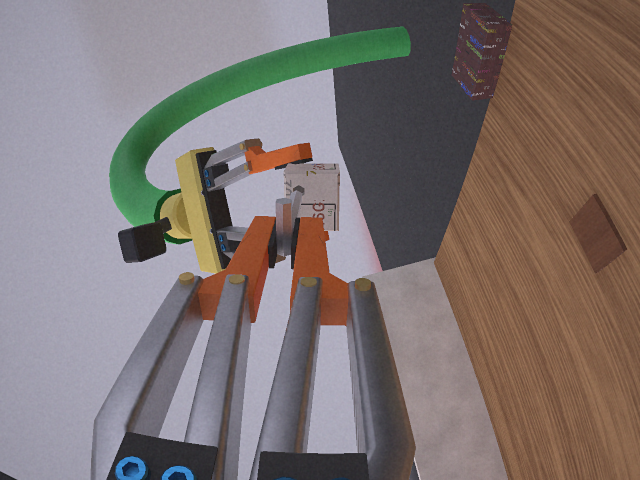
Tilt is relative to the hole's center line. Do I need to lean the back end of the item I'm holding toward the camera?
Yes.

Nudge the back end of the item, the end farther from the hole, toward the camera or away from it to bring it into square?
Toward the camera

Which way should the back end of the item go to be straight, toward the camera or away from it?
Toward the camera, by 6°.
